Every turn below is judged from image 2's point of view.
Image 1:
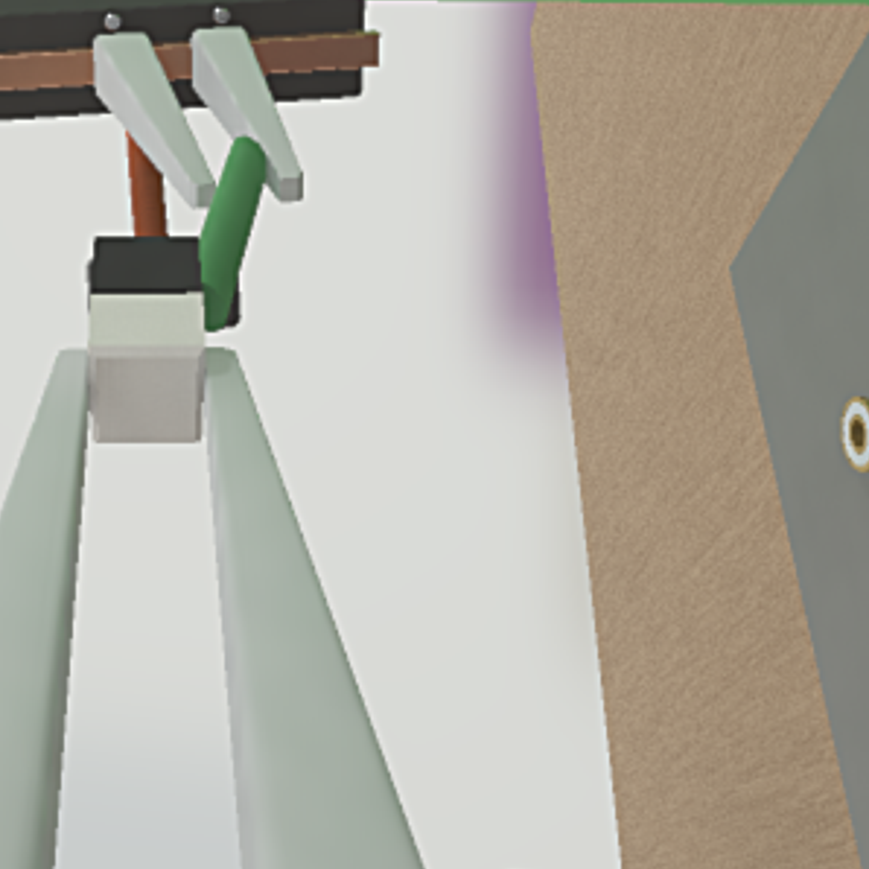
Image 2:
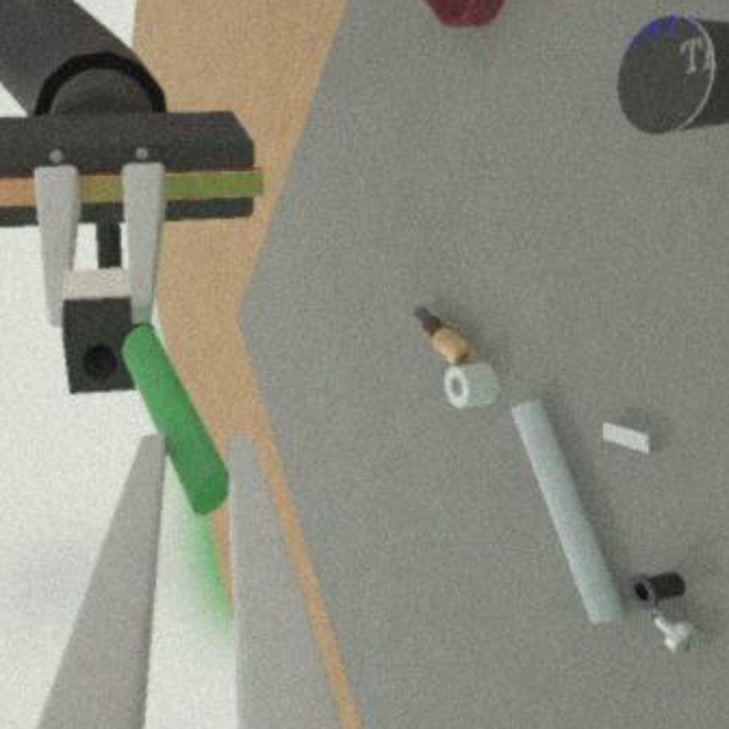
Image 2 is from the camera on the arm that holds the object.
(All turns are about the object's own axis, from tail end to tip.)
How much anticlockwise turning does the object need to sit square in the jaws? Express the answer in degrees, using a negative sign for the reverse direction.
21
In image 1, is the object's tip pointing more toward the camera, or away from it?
toward
